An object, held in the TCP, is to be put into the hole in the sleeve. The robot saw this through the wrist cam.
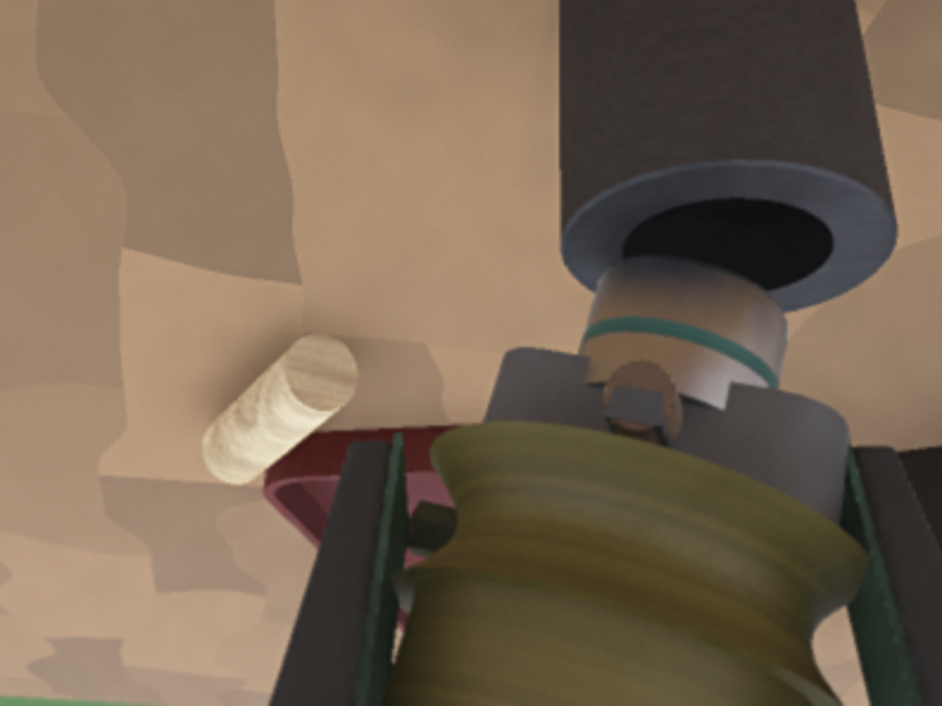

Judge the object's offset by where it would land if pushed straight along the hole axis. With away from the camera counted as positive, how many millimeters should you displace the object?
-3 mm
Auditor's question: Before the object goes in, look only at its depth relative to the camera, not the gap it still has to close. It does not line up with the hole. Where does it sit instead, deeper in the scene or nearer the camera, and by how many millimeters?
Deeper in the scene, 3 mm
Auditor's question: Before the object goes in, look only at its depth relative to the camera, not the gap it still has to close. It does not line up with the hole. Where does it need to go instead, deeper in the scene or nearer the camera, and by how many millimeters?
Nearer the camera, 3 mm
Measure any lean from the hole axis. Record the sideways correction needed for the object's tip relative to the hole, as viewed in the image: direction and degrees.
Left, 15°
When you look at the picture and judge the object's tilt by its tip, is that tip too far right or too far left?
The tip is too far right.
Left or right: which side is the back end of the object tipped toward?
Left
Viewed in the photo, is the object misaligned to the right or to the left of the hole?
Left
